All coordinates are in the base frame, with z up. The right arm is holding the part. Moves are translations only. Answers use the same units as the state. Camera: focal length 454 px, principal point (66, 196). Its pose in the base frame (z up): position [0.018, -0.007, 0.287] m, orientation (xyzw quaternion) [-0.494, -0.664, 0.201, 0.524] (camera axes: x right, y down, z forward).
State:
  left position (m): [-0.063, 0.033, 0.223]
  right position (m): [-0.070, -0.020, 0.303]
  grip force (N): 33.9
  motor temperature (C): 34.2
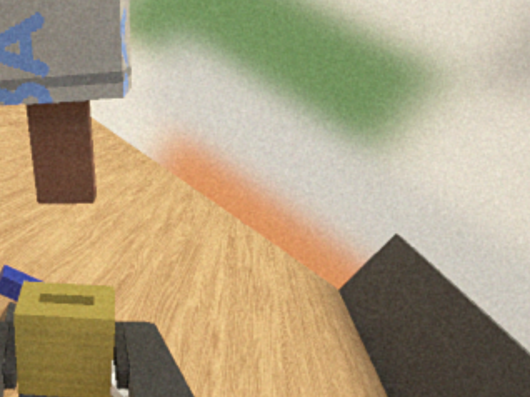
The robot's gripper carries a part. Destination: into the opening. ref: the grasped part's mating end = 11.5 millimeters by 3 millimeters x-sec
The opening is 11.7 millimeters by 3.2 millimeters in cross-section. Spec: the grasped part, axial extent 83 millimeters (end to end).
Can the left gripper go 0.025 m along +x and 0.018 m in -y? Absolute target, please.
[-0.038, 0.015, 0.223]

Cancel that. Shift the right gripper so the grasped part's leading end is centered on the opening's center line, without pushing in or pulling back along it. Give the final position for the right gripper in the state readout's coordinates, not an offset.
[-0.068, -0.020, 0.303]
